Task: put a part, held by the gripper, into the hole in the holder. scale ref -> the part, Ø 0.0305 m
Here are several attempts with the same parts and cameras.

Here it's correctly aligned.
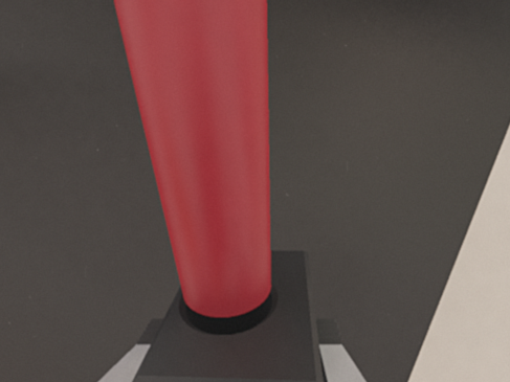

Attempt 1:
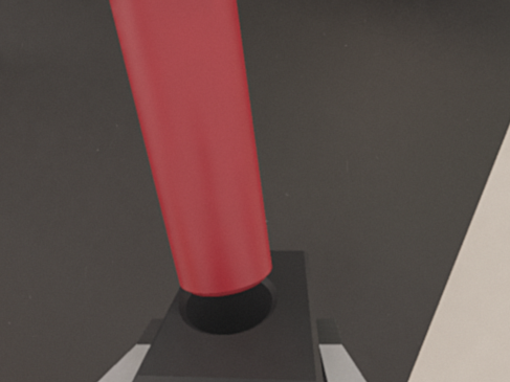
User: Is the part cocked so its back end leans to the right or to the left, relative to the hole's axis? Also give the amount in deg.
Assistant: 4 deg left

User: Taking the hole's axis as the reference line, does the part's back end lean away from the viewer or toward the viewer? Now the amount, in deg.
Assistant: 15 deg away

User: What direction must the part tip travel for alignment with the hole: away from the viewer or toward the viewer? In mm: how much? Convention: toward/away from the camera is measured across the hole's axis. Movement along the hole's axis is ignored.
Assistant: 2.4 mm away
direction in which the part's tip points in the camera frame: [0.12, 0.94, 0.31]

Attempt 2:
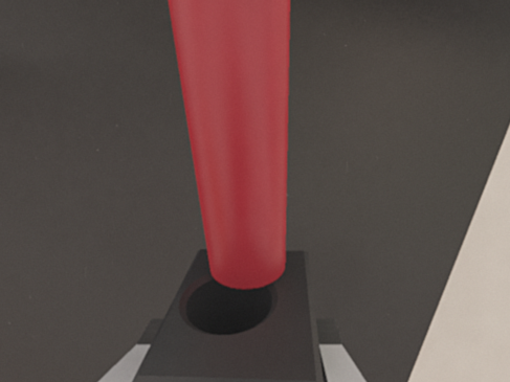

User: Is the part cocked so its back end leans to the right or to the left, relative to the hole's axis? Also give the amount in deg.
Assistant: 0 deg

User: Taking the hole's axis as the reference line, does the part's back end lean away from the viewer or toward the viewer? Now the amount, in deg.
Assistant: 0 deg

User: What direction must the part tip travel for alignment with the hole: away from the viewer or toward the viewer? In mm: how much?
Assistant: 16.4 mm toward
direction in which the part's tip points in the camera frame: [0.00, 0.85, 0.53]
